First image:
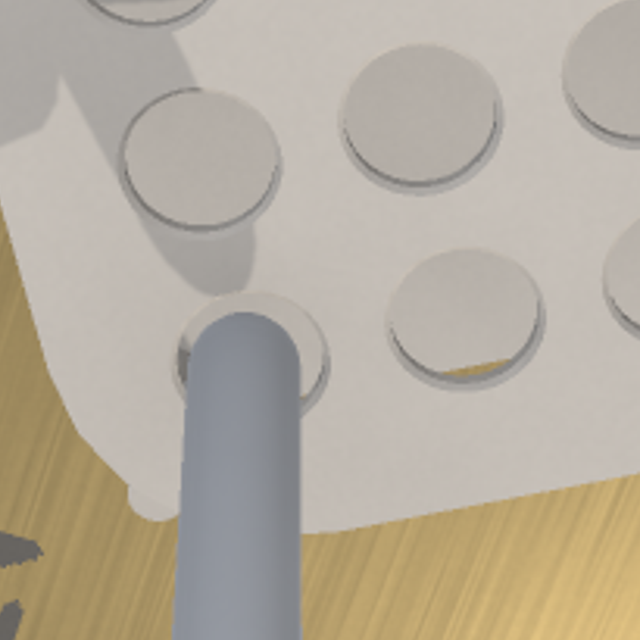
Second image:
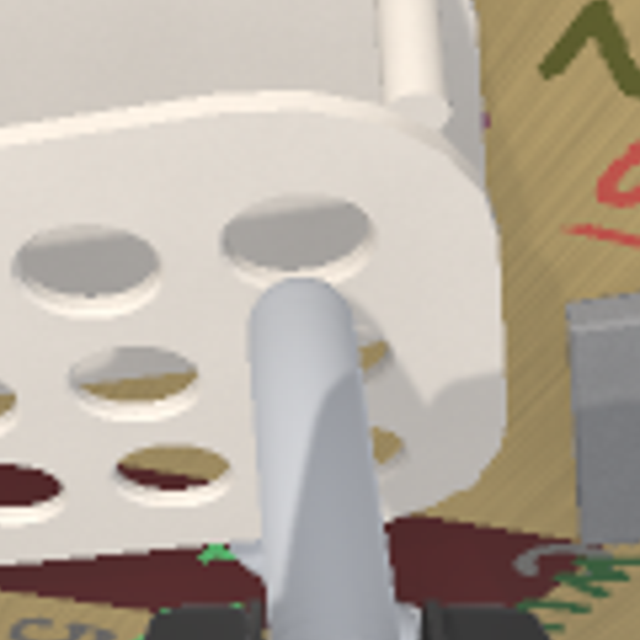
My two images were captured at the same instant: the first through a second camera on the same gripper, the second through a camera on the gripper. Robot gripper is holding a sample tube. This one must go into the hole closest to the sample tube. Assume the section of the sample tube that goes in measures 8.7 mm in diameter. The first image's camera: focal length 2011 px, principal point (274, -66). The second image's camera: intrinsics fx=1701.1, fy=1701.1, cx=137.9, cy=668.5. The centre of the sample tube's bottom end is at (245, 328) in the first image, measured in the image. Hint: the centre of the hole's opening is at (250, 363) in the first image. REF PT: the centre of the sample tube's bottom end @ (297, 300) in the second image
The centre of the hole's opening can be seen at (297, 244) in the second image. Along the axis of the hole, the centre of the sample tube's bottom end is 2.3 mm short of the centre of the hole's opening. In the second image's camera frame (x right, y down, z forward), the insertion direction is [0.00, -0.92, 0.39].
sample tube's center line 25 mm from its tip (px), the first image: (237, 602)
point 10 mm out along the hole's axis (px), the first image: (247, 427)
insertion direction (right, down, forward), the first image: [0.01, -0.28, 0.96]
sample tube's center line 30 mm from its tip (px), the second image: (324, 549)
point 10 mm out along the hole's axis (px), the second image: (301, 349)
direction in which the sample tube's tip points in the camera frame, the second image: [0.00, -0.73, 0.68]
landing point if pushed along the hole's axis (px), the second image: (296, 276)
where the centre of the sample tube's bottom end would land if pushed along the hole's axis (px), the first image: (246, 314)
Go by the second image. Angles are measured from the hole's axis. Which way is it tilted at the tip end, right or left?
left
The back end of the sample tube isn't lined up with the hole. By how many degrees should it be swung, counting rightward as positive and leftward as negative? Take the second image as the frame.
-2.2°
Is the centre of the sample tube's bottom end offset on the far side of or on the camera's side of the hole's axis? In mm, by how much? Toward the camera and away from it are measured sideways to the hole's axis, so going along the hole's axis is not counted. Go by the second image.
far side, 4.3 mm
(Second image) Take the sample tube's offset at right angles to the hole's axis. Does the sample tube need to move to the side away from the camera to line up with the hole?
No
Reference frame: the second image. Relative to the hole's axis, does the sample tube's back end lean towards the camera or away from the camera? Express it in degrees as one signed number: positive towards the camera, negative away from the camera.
+19.5
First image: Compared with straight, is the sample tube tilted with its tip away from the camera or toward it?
It's tilted with its tip toward the camera.
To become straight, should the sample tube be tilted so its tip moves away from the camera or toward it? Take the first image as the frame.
It should be tilted so its tip moves away from the camera.
